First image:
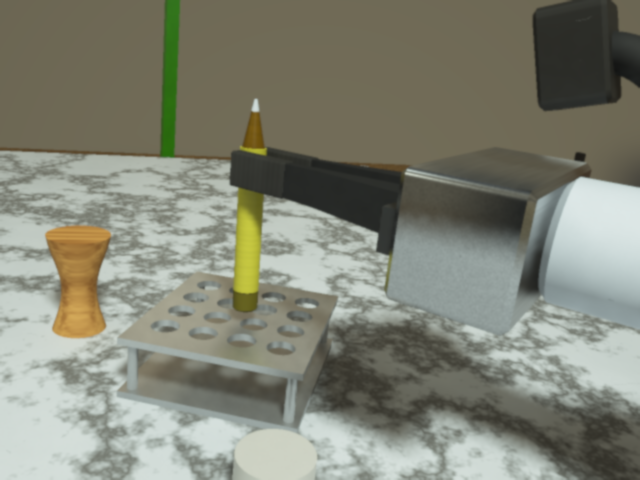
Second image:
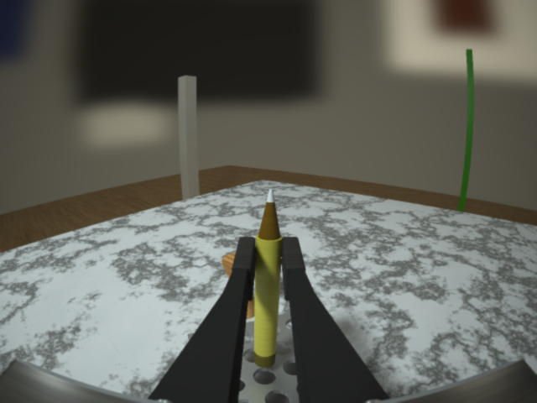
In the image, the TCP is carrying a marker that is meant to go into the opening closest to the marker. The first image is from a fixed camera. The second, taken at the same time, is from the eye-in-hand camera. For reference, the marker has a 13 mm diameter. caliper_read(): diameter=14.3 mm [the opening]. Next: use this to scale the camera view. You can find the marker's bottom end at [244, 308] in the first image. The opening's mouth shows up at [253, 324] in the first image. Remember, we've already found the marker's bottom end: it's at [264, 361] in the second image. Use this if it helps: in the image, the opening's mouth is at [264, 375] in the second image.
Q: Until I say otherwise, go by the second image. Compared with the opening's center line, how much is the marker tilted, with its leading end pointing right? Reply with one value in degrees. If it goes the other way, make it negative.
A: -2
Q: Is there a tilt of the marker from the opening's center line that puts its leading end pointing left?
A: Yes
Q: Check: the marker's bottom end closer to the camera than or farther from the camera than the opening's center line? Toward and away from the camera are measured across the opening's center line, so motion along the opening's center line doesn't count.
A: Farther
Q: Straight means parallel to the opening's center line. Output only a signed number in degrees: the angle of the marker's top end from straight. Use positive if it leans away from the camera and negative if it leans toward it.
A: 3
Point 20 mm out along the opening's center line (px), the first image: [256, 288]
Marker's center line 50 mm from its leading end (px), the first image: [249, 214]
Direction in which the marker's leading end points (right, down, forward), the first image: [-0.08, 0.97, 0.24]
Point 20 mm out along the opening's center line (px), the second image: [264, 354]
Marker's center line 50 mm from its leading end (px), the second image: [267, 295]
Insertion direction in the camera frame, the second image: [0.00, 0.96, 0.27]
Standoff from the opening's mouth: 6.8 mm
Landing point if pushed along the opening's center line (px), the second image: [264, 368]
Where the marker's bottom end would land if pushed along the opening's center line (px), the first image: [243, 320]
